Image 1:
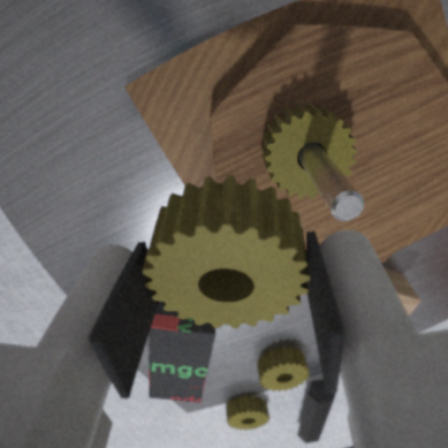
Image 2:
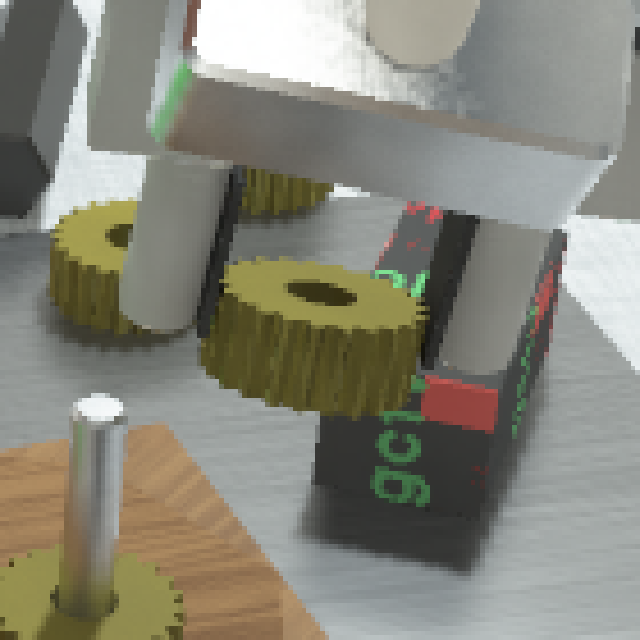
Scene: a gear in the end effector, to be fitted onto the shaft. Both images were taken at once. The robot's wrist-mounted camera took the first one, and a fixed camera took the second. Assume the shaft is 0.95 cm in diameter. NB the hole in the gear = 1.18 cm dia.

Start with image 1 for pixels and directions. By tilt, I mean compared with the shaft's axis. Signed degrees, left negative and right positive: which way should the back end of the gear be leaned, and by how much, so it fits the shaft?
+9°
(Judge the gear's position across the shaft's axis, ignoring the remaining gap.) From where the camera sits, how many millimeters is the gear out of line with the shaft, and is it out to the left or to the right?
30.8 mm, to the left
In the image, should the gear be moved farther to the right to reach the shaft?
Yes
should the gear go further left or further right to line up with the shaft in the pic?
further right
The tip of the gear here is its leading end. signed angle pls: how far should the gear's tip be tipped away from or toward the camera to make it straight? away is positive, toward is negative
+10°
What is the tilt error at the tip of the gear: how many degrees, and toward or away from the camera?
10° toward the camera
